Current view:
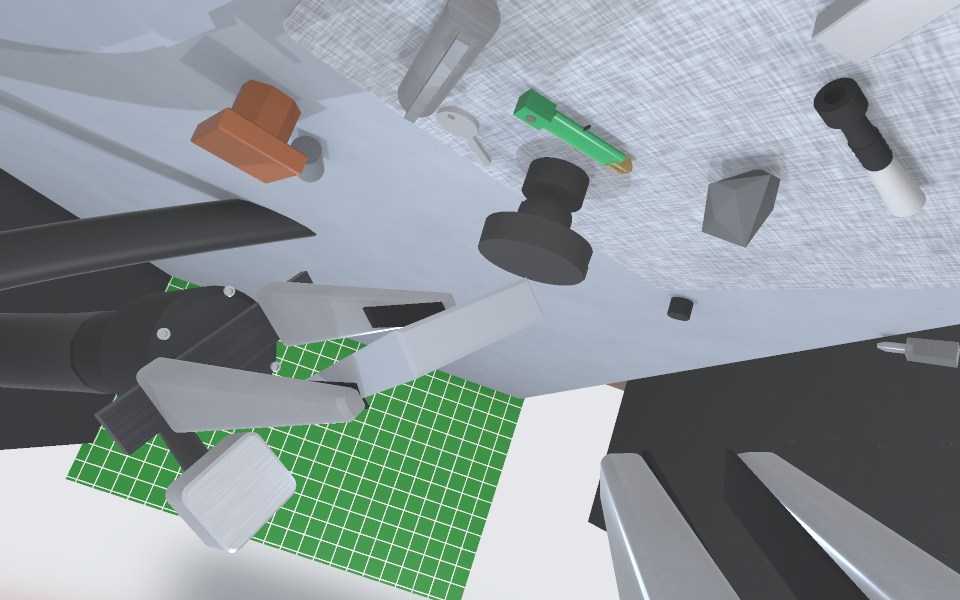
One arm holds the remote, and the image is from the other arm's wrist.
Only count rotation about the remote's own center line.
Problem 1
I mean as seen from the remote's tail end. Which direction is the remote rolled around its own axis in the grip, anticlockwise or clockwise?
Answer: anticlockwise

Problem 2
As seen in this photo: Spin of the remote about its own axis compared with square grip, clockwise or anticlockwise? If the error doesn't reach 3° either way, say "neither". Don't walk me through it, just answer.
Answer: clockwise

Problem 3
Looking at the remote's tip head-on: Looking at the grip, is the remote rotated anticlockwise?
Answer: no
